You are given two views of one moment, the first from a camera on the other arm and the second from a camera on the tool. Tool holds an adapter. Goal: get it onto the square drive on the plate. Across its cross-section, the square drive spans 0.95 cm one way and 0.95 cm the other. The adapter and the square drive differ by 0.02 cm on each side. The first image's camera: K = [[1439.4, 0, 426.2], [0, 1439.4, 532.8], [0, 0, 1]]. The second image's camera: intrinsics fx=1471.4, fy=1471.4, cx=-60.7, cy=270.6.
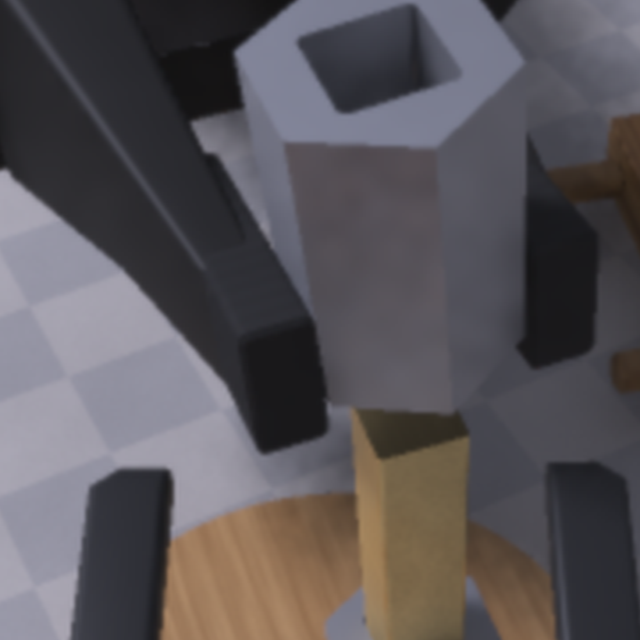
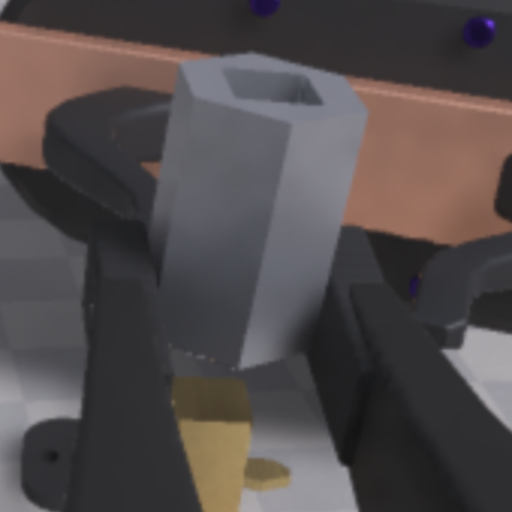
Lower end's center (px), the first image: [405, 331]
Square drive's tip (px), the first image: [408, 414]
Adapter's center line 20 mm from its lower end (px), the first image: [388, 163]
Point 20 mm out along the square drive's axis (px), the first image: [404, 257]
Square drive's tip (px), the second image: [210, 399]
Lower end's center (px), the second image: [221, 323]
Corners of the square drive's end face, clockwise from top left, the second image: [168, 375], [244, 379], [254, 423], [175, 420]
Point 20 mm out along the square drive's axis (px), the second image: [229, 259]
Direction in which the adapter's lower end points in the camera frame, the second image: [-0.09, 0.88, 0.46]
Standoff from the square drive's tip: 11 mm
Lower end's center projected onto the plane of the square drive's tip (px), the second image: [211, 399]
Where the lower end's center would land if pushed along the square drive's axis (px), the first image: [407, 413]

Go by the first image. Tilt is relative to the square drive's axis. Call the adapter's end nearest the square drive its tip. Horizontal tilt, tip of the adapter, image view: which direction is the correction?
Left

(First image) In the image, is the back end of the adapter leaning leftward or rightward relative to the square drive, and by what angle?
Leftward, 3°

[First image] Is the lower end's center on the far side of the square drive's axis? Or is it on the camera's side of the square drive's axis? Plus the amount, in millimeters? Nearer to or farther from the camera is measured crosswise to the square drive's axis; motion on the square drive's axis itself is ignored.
0 mm

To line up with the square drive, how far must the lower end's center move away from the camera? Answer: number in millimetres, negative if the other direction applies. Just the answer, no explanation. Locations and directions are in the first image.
0

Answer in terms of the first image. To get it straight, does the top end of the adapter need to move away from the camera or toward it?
Away

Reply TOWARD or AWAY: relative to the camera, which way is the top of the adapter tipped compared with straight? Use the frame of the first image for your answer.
TOWARD
